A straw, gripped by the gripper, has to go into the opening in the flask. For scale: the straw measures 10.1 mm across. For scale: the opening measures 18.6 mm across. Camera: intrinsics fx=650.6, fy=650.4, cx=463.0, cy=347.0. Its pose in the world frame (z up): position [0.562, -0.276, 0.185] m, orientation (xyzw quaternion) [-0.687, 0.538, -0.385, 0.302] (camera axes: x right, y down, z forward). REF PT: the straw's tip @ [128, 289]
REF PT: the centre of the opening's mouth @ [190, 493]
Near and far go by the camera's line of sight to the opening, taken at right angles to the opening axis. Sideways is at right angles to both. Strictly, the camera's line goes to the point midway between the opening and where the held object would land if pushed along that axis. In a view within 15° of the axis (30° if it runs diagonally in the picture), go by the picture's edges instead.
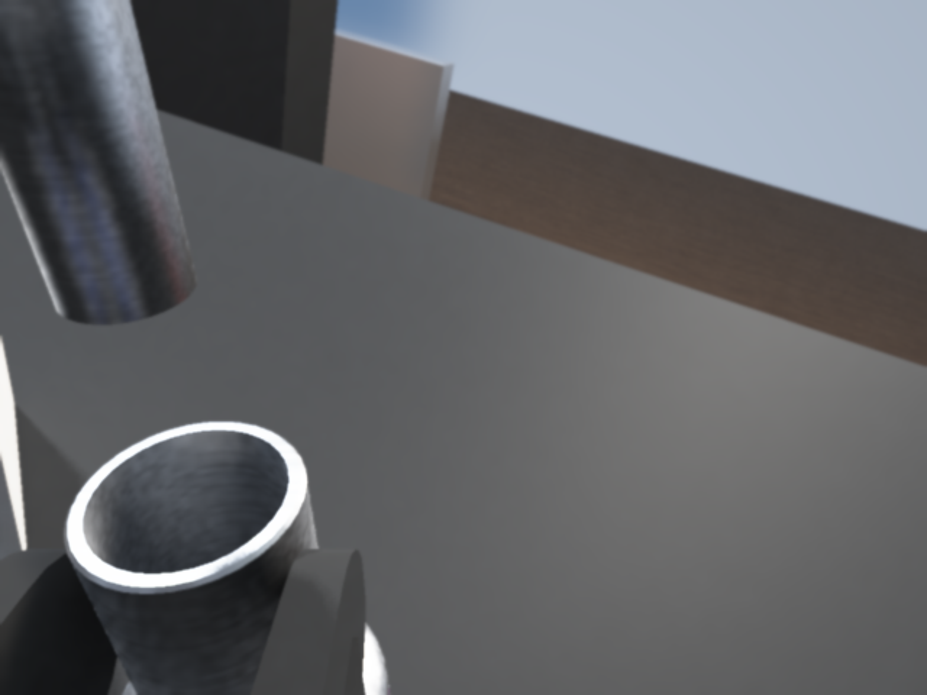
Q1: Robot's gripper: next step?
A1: It's lined up and straight, so slide it straight in.
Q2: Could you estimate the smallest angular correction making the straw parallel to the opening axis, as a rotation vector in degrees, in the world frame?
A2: [0, 1, 0]
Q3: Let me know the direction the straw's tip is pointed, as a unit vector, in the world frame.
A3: [0.07, -0.18, -0.98]
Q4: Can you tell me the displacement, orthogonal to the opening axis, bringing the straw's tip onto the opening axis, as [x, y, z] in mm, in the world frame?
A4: [-0.2, -0.1, 0.0]
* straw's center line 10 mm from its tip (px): [88, 163]
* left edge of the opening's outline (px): [82, 530]
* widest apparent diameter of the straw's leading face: 144 px
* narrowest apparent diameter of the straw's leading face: 59 px
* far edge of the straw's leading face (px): [120, 263]
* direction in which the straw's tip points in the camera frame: [-0.02, 0.82, 0.57]
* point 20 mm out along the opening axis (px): [134, 313]
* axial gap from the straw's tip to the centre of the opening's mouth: 22 mm
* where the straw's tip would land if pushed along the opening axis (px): [190, 491]
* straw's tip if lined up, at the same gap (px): [127, 291]
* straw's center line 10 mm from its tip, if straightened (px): [89, 162]
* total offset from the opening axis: 0 mm
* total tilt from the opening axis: 1 degree
